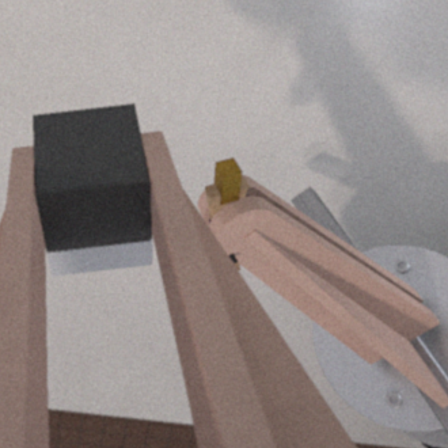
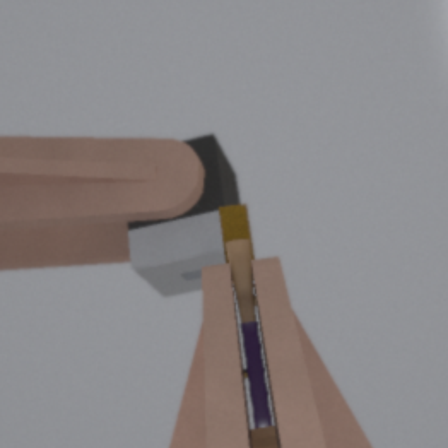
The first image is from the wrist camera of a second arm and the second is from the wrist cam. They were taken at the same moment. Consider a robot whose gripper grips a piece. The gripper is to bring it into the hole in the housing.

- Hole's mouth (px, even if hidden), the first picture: (97, 230)
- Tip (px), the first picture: (228, 166)
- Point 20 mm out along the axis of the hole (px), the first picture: (104, 286)
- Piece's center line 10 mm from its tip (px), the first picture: (225, 196)
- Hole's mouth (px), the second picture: (194, 275)
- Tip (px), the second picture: (233, 210)
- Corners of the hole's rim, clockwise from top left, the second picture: (179, 274), (203, 268), (209, 276), (186, 281)
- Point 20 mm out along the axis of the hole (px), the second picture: (207, 380)
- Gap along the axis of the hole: 2 mm
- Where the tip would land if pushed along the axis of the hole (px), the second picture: (231, 198)
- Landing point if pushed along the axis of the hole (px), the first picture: (229, 159)

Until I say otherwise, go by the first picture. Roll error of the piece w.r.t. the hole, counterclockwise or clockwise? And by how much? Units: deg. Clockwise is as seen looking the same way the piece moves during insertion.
Clockwise, 10°

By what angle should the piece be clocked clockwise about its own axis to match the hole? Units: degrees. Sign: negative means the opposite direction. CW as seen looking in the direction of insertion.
-10

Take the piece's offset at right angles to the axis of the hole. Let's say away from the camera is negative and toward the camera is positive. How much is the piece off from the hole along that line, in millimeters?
-19 mm

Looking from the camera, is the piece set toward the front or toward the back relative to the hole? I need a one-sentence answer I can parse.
It is set toward the back.

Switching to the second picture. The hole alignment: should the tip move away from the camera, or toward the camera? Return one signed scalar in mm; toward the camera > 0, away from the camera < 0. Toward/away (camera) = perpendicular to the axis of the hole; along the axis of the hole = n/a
-32

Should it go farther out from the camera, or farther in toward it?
Farther out from the camera, 32 mm.
